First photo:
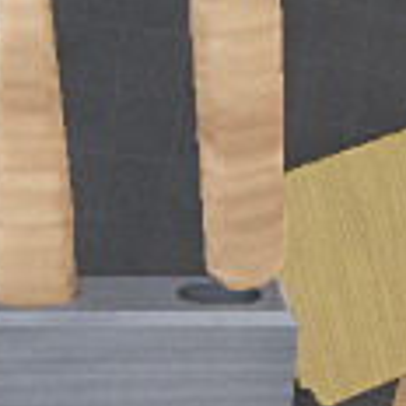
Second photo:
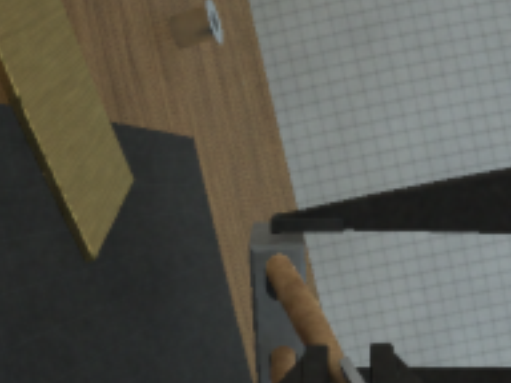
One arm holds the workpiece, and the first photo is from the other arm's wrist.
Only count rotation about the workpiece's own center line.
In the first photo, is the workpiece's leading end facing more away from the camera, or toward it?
away
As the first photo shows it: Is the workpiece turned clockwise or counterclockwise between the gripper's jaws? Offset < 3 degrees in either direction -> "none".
counterclockwise
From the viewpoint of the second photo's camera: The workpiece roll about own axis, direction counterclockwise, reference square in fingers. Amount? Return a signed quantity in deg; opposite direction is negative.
16
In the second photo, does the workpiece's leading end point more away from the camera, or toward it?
away
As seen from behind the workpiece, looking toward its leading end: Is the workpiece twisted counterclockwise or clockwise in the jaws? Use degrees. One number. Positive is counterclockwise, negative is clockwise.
16
